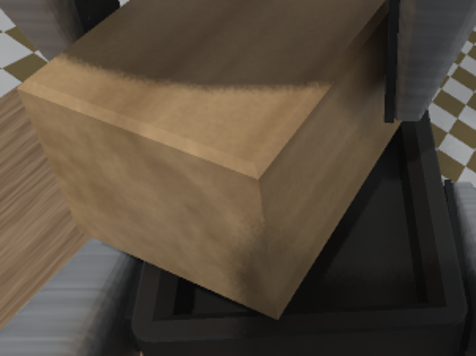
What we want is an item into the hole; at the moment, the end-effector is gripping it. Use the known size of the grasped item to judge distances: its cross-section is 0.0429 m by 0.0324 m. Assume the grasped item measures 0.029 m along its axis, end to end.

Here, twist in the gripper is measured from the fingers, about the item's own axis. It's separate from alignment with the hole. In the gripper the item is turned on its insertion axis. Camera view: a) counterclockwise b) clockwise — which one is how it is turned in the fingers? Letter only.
b
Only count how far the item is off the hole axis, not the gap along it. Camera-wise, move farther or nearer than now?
Nearer
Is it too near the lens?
No
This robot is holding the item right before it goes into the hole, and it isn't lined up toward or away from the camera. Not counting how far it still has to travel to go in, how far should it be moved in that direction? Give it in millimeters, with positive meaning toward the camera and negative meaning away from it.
+2 mm
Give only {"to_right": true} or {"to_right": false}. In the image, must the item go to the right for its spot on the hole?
{"to_right": true}
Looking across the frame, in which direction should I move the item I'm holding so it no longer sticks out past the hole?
To the right.
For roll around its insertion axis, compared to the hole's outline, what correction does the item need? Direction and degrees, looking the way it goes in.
Counterclockwise 29°
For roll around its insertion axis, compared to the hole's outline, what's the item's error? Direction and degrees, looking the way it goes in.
Clockwise 29°
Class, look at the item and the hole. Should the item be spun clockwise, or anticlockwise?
anticlockwise
